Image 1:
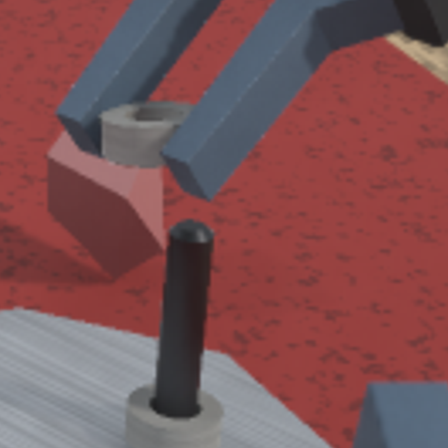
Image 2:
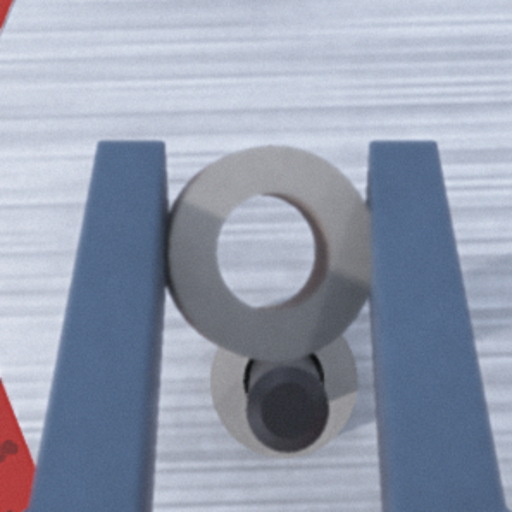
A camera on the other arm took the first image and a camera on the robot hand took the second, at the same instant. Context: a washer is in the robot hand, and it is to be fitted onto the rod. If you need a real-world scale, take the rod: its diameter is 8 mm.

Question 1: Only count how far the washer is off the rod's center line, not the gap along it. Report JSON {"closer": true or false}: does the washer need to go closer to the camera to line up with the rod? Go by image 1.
{"closer": false}
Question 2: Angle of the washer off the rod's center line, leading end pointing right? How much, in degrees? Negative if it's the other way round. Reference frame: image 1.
7.1
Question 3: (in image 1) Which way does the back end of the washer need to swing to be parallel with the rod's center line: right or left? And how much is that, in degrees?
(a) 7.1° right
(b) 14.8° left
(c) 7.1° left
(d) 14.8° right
a
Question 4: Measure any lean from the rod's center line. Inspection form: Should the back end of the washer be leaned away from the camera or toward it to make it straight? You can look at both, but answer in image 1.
The back end should be leaned 6.0° toward the camera.
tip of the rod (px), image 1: [192, 225]
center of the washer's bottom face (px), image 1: [155, 154]
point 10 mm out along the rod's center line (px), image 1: [197, 173]
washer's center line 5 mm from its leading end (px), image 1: [153, 125]
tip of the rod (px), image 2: [287, 410]
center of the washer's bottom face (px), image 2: [260, 251]
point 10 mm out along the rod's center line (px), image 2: [289, 421]
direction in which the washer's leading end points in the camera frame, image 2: [-0.16, 0.21, 0.96]
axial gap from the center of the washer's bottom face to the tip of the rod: 0.0181 m
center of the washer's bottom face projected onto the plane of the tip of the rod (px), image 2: [261, 251]
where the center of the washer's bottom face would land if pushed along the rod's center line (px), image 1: [146, 252]
